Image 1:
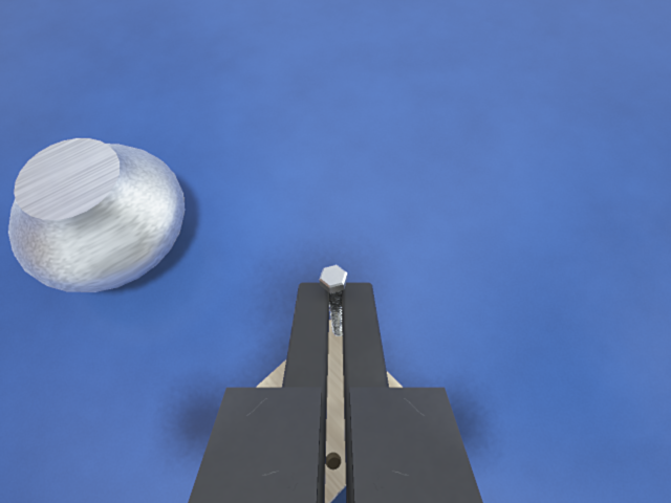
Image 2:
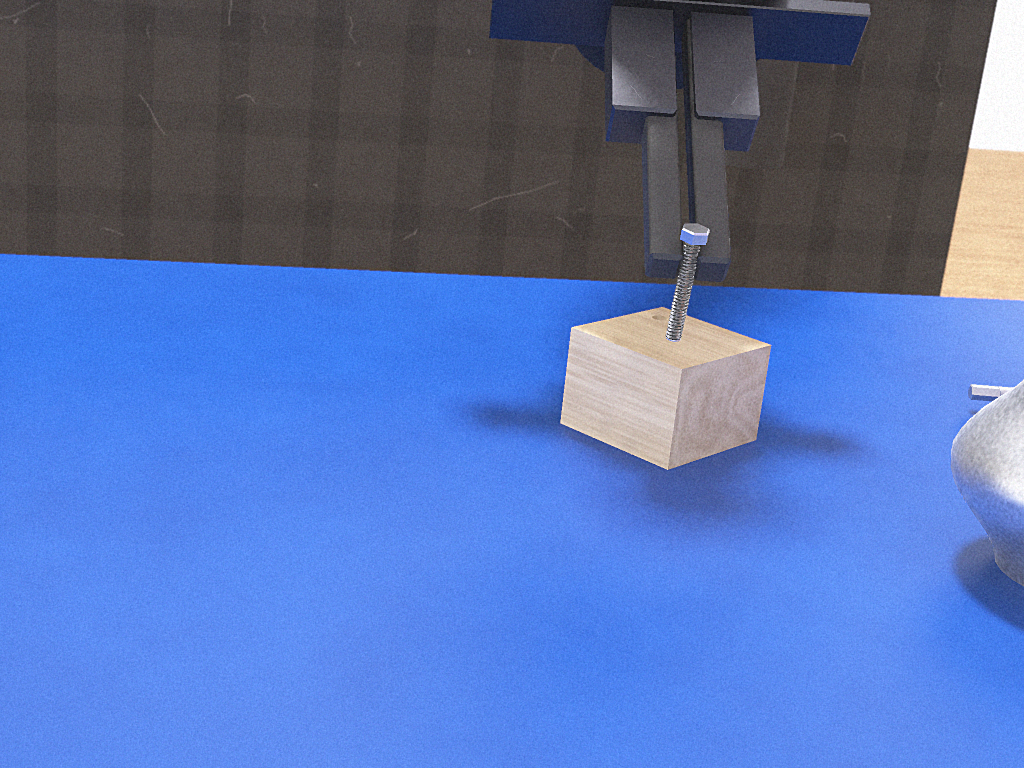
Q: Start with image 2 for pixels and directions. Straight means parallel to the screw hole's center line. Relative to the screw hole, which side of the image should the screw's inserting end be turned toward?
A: Right

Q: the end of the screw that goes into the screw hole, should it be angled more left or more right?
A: right

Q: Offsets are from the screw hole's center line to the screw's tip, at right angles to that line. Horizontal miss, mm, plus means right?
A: 5 mm

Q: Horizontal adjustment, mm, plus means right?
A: -5 mm

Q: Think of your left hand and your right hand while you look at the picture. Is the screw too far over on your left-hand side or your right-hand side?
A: It's too far over on the right-hand side.

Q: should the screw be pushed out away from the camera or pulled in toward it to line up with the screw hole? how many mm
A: pushed out away from the camera, 43 mm

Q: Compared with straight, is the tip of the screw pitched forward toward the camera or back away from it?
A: The tip is pitched back away from the camera.

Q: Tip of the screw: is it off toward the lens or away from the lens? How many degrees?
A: Away from the lens, 9°

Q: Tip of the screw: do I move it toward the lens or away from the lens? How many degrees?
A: Toward the lens, 9°
